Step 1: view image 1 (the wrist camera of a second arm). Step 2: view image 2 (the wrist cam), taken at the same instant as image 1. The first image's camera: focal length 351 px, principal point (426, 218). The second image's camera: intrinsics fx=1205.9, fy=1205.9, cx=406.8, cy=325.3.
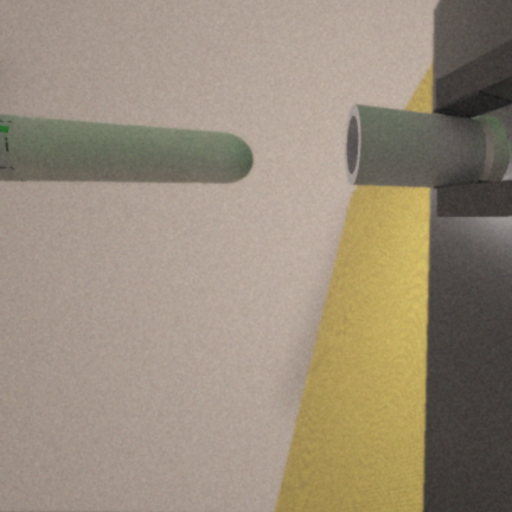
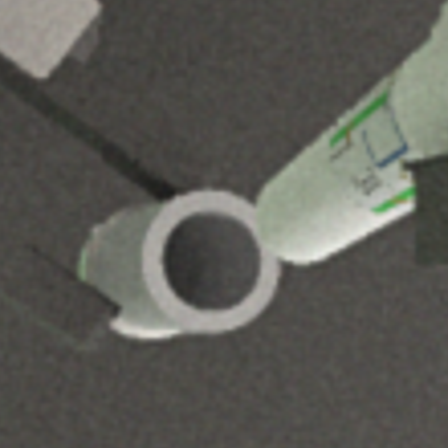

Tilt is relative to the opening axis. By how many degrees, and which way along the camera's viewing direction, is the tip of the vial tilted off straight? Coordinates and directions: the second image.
4° away from the camera
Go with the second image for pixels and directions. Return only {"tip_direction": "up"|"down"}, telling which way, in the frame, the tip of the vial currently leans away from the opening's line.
{"tip_direction": "down"}
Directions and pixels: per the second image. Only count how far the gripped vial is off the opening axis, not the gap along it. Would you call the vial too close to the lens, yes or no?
No
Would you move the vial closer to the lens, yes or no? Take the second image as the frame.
Yes
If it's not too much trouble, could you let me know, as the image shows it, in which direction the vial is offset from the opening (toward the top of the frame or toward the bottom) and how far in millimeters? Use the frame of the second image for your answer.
Toward the top of the frame, 3 mm
